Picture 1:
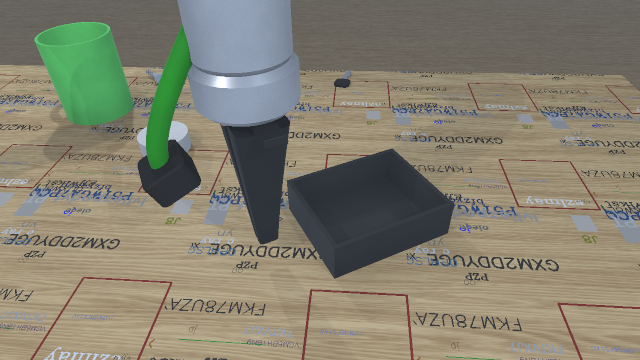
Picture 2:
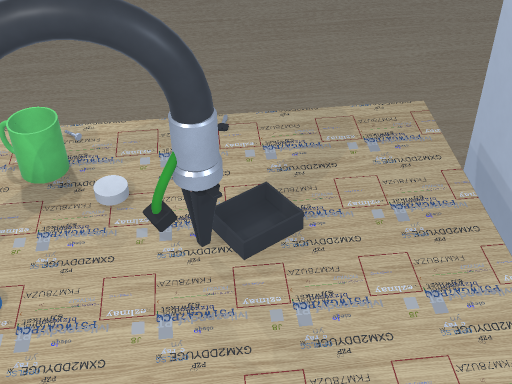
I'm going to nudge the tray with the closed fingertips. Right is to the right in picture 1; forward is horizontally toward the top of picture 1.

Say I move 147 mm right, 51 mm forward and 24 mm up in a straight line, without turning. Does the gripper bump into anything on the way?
Yes.
